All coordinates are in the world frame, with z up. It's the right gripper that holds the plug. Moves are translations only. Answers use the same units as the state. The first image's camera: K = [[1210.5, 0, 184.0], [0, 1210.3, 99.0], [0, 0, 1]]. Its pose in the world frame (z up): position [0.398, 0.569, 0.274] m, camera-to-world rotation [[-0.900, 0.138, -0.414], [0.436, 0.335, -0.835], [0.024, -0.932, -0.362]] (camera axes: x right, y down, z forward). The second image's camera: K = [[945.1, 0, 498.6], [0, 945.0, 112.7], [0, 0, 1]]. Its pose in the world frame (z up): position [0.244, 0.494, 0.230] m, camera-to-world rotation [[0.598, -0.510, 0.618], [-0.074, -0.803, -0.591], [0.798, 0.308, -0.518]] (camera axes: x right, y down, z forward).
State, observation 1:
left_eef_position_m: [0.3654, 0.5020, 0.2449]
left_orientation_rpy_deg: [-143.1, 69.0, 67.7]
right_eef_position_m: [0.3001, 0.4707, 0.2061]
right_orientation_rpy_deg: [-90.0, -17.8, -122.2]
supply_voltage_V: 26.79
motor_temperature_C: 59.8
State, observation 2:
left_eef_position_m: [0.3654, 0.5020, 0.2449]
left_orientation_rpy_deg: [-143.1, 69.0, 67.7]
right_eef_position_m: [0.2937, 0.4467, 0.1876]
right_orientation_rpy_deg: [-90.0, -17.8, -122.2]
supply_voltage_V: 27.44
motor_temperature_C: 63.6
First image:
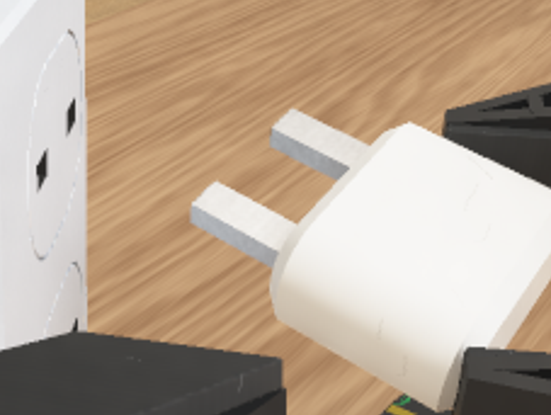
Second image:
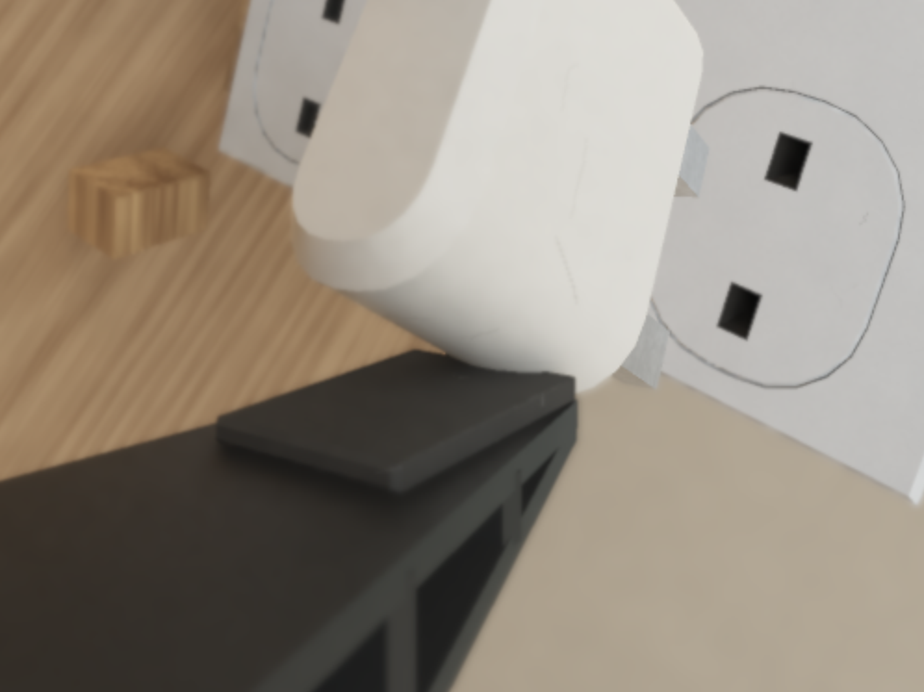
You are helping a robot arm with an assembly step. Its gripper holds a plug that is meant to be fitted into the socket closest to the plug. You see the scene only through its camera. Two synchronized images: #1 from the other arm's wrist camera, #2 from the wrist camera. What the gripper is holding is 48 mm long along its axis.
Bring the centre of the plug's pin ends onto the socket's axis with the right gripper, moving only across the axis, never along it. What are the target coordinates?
[0.2937, 0.4466, 0.1889]
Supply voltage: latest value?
27.44 V
